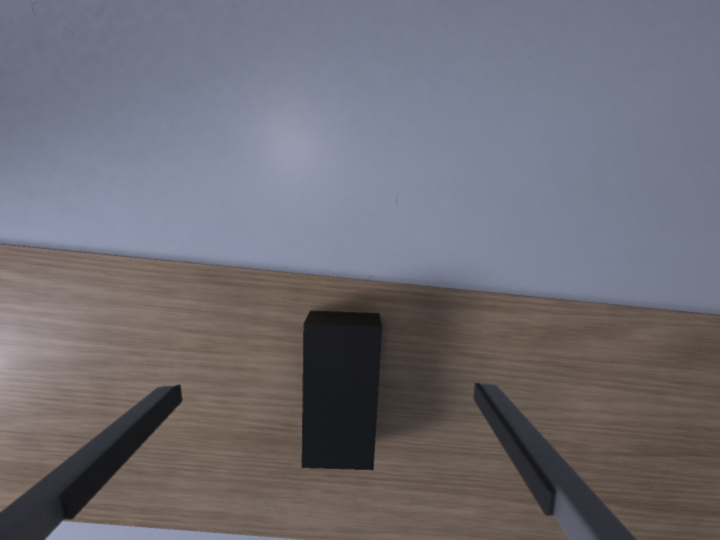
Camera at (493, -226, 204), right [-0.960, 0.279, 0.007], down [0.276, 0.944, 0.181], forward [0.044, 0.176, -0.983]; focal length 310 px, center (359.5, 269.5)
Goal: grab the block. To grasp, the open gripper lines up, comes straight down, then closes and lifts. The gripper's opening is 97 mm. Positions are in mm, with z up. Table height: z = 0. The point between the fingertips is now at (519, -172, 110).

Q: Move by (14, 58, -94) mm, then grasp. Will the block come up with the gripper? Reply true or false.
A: true

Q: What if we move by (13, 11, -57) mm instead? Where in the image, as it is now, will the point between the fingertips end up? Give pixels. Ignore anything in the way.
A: (321, 355)

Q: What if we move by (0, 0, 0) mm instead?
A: (328, 392)
